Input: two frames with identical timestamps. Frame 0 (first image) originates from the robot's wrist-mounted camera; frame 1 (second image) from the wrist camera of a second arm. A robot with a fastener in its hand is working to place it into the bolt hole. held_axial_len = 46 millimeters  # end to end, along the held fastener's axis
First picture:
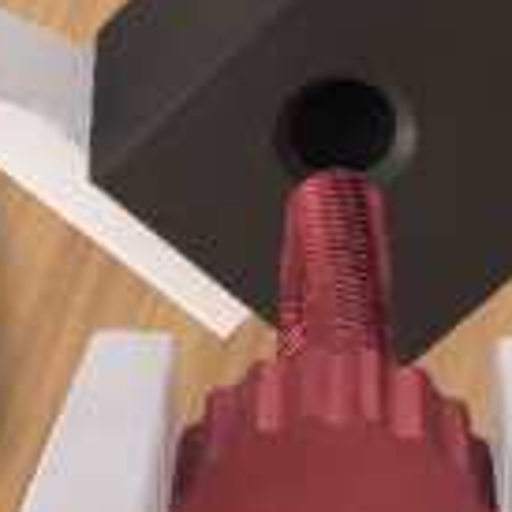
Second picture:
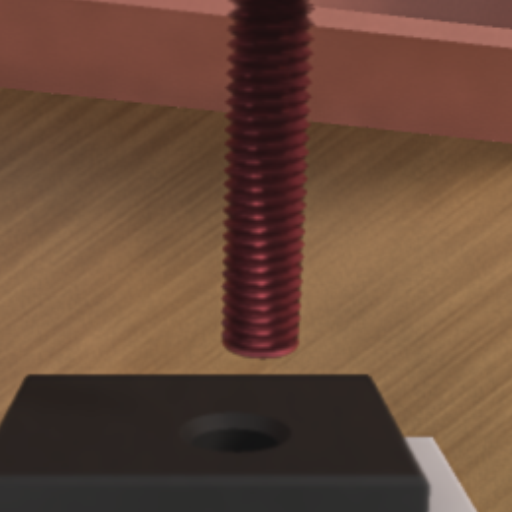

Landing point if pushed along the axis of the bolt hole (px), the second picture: (258, 429)
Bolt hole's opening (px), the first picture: (344, 135)
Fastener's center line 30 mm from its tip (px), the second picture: (270, 35)
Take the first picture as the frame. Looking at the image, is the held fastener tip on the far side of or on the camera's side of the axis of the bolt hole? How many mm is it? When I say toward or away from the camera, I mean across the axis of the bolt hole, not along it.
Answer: Far side, 1.9 mm
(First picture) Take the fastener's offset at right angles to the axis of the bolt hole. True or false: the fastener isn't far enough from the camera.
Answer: False
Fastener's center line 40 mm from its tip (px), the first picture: (333, 502)
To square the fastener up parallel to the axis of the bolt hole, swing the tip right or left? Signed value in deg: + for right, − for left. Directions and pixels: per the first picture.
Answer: -4
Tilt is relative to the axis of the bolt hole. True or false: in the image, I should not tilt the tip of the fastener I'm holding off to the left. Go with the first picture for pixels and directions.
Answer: False
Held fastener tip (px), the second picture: (260, 344)
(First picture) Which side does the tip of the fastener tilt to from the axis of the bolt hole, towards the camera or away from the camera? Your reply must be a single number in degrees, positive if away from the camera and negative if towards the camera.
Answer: 5
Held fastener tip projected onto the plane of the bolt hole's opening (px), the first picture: (328, 159)
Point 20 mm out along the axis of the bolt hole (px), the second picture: (237, 237)
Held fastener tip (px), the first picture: (337, 214)
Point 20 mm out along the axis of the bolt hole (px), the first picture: (368, 262)
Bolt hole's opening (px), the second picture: (235, 431)
